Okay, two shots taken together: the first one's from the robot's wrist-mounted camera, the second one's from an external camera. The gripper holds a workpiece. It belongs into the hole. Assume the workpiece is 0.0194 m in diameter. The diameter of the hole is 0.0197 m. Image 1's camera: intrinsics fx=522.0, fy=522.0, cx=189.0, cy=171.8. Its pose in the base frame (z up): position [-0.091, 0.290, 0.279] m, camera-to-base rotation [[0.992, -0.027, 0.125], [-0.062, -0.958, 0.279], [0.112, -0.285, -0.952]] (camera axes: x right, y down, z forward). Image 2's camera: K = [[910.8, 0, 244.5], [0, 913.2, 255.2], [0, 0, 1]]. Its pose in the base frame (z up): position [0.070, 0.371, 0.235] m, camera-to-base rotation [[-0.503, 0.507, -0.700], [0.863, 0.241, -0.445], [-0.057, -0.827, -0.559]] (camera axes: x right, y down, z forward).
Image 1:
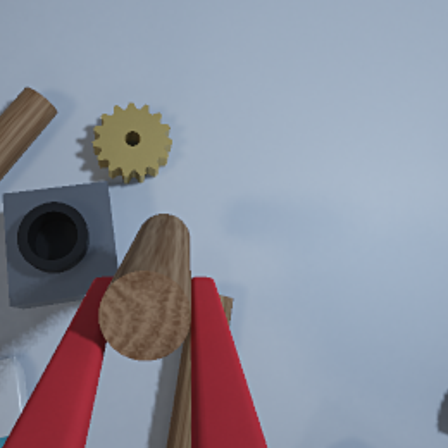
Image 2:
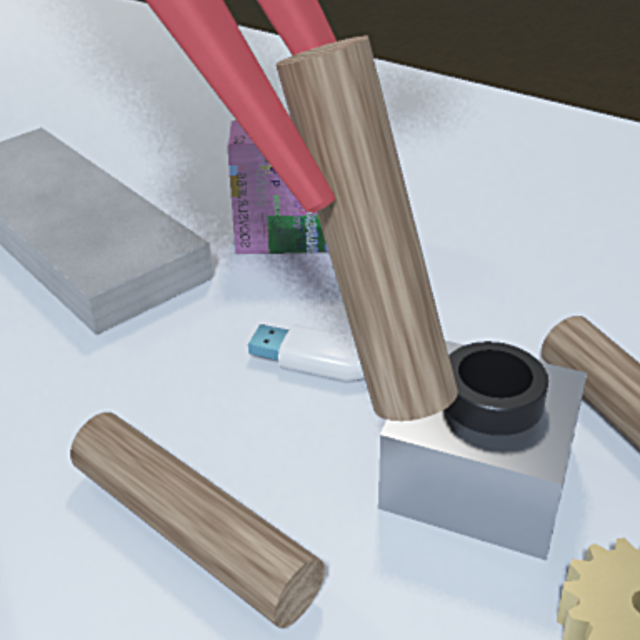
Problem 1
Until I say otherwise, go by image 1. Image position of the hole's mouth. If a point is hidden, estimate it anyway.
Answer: [52, 235]
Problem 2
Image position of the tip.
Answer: [163, 240]
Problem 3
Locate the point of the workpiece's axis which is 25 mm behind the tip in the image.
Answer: [159, 255]
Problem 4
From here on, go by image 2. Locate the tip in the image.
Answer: [414, 398]
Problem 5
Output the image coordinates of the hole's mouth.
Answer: [495, 373]
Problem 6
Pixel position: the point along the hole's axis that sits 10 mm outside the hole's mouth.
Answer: [498, 344]
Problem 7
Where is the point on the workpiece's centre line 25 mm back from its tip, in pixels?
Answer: [388, 299]
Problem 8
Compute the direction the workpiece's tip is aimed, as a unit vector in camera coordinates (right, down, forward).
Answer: [0.29, 0.92, 0.28]
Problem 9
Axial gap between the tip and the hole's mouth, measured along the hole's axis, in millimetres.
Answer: 23 mm
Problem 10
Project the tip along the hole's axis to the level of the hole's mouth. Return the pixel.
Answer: [410, 469]
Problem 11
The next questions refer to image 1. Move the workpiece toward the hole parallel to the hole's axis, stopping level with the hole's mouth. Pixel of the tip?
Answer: [160, 249]
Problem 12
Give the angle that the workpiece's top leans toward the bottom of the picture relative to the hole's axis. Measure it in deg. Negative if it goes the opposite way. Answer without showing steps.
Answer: 21
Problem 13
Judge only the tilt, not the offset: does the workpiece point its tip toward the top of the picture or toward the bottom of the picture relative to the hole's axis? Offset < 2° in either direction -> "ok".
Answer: Up
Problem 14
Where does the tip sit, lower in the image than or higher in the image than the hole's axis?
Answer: Lower
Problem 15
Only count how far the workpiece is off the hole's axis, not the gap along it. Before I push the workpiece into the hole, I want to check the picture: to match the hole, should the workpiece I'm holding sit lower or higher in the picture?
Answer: higher
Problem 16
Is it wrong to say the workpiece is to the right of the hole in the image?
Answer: No
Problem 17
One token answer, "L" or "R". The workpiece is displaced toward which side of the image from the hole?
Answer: R
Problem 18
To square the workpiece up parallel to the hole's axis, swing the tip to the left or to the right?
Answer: Left
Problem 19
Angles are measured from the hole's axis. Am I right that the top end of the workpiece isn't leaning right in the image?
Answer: Yes
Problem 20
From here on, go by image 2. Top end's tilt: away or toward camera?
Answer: away
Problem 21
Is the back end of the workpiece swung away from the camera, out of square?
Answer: Yes
